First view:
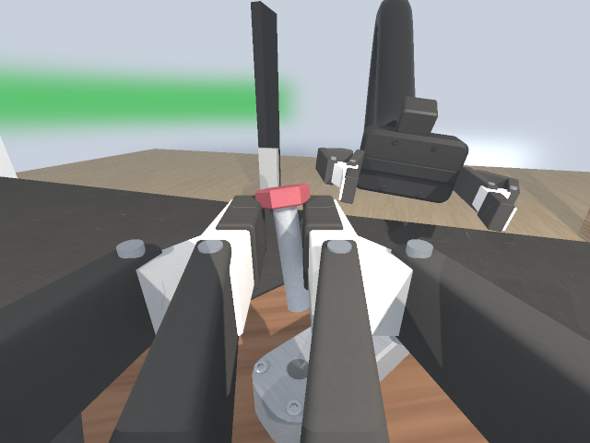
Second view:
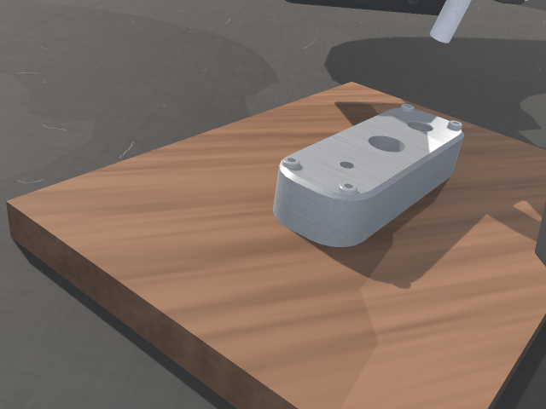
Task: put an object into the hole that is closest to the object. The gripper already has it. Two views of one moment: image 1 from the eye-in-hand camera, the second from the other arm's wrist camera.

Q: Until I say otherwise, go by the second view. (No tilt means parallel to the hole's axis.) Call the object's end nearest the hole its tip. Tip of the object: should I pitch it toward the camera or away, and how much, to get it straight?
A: Toward, 6°
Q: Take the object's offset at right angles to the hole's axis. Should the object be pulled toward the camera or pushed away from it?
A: pulled
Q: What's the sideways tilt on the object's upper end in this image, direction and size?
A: Right, 12°
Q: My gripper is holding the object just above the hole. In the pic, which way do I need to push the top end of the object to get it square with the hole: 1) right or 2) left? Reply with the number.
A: 2
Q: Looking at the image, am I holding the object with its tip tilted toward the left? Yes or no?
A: Yes
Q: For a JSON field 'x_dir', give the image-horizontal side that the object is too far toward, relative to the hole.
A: left
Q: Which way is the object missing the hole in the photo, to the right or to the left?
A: It's missing it to the left.
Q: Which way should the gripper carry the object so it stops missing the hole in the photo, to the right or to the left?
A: It should carry it to the right.
